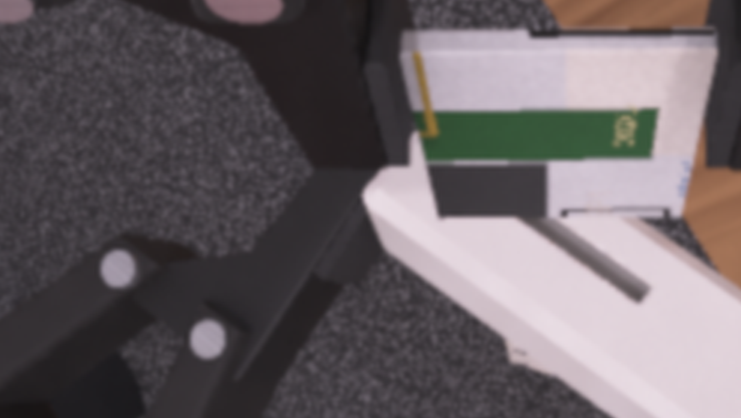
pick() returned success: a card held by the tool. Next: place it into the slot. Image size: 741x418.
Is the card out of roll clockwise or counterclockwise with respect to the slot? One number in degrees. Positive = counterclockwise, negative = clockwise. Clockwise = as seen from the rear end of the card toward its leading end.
38
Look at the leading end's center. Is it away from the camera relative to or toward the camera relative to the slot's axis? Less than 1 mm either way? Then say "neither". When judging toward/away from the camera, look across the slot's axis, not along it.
Toward
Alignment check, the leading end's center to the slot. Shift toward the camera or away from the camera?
Away
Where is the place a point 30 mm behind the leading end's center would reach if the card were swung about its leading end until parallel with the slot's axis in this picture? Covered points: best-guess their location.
(550, 57)
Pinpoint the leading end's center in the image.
(559, 208)
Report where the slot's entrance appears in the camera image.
(558, 232)
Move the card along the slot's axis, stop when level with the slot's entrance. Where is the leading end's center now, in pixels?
(562, 266)
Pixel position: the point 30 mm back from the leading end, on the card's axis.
(558, 53)
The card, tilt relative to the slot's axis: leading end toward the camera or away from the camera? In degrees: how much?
Toward, 1 degree
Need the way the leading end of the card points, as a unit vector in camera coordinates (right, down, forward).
[0.02, 0.31, 0.95]
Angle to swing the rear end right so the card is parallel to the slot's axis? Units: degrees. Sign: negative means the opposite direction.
-1
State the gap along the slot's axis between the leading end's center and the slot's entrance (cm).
1.7 cm
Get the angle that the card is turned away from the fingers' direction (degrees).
1 degree
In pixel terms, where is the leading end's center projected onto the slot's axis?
(554, 171)
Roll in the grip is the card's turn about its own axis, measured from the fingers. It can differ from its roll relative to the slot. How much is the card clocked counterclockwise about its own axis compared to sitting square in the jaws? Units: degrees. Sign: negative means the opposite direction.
1
